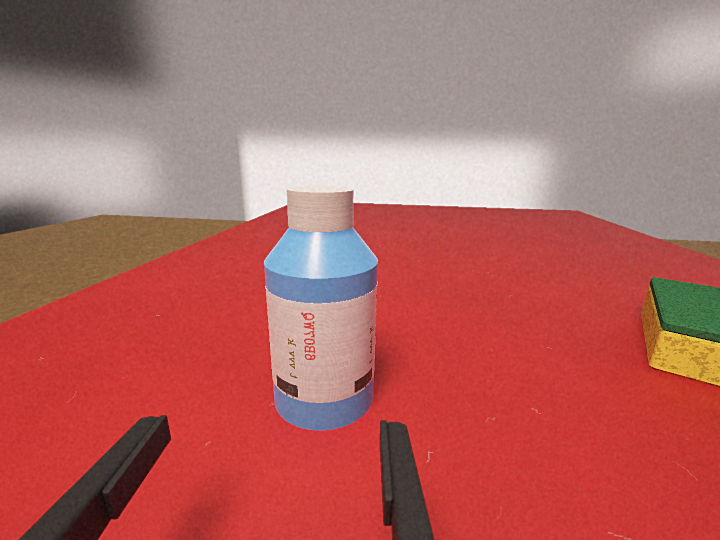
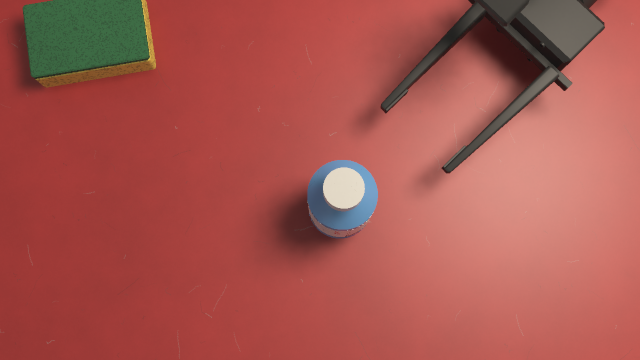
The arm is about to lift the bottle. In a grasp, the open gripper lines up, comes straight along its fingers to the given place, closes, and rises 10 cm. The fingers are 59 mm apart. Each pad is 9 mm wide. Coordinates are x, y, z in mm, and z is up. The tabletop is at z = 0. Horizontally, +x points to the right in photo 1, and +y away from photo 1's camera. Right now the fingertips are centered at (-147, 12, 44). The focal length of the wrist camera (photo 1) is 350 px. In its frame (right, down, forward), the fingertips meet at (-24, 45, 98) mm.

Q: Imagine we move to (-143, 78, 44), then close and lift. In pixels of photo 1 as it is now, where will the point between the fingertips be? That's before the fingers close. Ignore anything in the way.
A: (316, 321)

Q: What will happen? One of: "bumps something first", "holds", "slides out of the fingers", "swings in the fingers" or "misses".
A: holds
